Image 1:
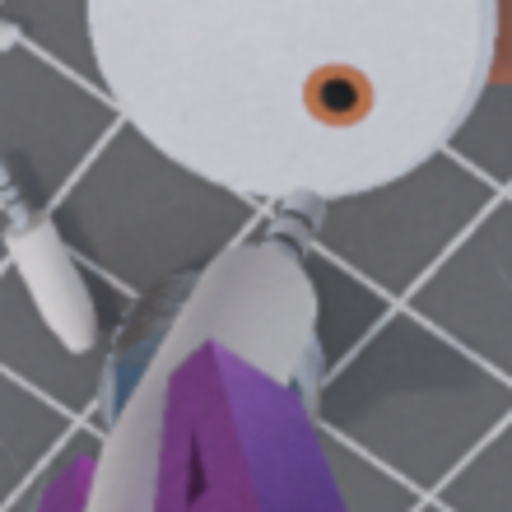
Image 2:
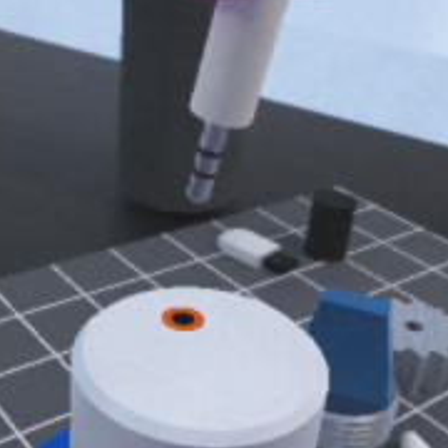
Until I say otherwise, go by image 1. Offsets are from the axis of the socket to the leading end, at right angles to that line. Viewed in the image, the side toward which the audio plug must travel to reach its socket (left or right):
Right
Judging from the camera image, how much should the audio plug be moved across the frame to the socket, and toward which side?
1.3 mm toward the right
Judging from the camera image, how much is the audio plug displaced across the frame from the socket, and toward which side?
1.3 mm toward the left
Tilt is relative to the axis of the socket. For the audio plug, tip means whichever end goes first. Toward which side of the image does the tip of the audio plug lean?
Right
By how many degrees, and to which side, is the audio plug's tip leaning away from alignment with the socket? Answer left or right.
10 degrees, right
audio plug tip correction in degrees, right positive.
-10
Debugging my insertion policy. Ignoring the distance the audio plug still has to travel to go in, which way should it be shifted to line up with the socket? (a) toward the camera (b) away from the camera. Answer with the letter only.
b
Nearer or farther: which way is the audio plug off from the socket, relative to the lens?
Nearer
